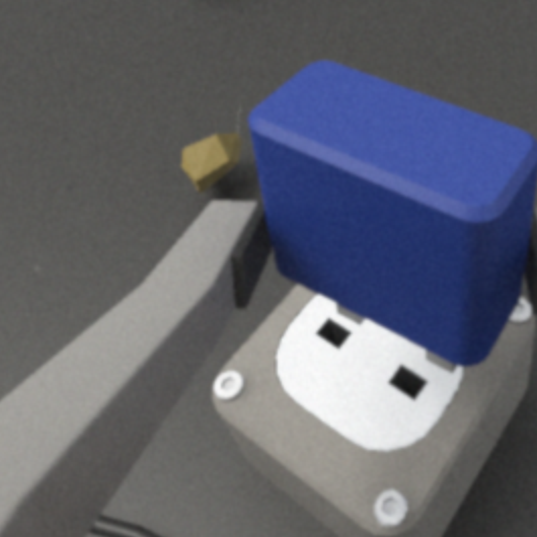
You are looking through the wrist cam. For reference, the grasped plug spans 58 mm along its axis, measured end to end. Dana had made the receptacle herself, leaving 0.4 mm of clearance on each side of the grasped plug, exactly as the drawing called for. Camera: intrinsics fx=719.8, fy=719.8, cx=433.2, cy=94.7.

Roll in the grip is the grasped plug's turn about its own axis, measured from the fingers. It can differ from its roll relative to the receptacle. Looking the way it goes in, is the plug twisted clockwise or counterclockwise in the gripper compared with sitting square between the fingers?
It's twisted clockwise in the gripper.

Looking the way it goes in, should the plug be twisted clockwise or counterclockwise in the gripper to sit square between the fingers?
It should be twisted counterclockwise in the gripper.

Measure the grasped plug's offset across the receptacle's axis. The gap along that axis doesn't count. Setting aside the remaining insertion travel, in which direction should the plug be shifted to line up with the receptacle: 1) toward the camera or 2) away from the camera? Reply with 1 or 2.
2

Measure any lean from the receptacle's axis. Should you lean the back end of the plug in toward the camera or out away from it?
toward

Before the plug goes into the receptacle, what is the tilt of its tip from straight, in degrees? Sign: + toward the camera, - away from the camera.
+6°

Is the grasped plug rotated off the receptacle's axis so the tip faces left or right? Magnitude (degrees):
5° left

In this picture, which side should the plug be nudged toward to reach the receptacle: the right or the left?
It should be nudged toward the left.

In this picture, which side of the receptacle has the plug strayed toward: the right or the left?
It has strayed toward the right.

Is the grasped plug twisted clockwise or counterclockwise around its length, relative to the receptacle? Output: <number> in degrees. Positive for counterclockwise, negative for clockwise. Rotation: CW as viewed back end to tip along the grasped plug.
5

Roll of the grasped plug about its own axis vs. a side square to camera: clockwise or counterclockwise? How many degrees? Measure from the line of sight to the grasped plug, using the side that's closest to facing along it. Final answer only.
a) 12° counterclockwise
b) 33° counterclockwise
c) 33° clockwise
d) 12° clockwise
c

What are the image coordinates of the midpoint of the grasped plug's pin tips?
(397, 336)

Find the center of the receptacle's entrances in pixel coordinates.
(369, 356)

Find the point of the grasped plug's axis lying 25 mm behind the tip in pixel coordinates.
(395, 258)

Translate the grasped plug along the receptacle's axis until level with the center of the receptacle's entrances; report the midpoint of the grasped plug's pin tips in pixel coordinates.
(404, 379)

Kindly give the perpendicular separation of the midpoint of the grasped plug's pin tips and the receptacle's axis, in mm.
10
